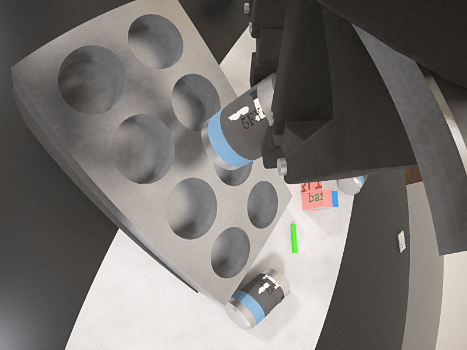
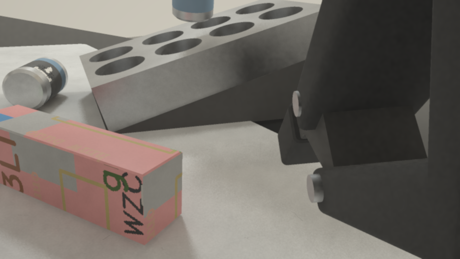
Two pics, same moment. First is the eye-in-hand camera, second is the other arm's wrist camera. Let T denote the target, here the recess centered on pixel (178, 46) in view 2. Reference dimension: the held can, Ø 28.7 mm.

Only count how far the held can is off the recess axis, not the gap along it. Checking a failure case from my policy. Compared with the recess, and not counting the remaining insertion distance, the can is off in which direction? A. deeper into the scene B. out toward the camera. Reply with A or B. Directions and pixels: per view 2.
A
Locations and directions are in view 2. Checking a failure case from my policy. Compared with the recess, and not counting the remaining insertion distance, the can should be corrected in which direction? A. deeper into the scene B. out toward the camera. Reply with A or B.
B
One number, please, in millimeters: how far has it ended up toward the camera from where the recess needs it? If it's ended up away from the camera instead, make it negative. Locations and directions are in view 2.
-17.2 mm
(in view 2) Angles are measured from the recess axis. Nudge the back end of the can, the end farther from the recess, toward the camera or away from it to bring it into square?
Away from it
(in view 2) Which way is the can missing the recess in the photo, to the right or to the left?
It's missing it to the right.
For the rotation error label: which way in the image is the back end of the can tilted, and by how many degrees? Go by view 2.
Right, 15°
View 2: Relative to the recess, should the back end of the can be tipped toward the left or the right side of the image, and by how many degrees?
Toward the left side, 15 degrees
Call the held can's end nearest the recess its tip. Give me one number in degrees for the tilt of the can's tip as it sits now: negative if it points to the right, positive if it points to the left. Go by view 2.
+15°
